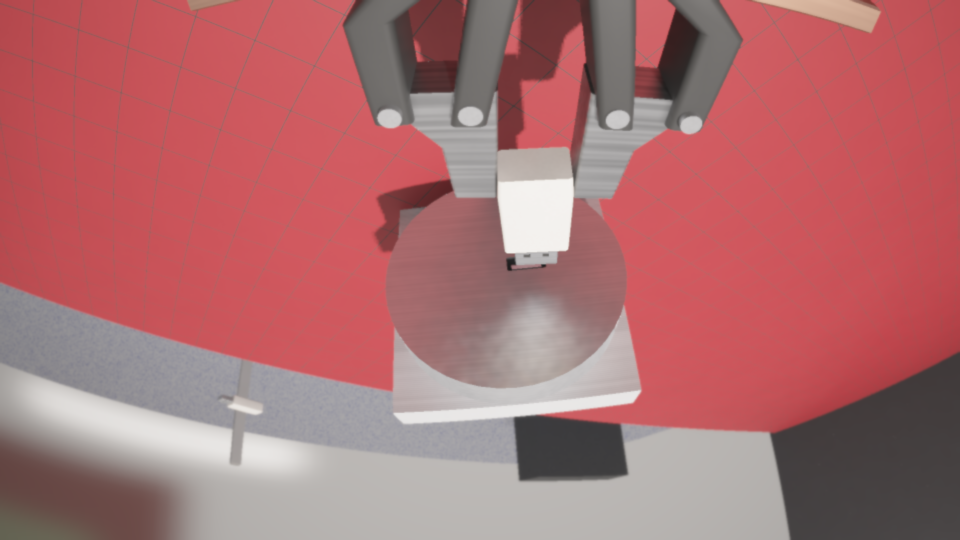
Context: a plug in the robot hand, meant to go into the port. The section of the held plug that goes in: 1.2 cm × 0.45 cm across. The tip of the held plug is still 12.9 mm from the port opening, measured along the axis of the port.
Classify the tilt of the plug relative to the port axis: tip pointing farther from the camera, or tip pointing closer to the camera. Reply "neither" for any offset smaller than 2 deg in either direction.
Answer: farther

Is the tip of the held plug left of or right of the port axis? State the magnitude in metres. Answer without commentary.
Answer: right, 0.0031 m

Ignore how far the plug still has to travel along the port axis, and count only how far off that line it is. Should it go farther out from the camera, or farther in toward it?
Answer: Farther out from the camera, 6.6 mm.
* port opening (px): (526, 262)
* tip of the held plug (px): (536, 257)
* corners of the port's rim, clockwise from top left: (505, 257), (544, 253), (546, 267), (507, 271)
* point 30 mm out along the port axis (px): (524, 203)
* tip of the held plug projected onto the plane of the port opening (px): (535, 279)
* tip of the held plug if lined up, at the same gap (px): (525, 239)
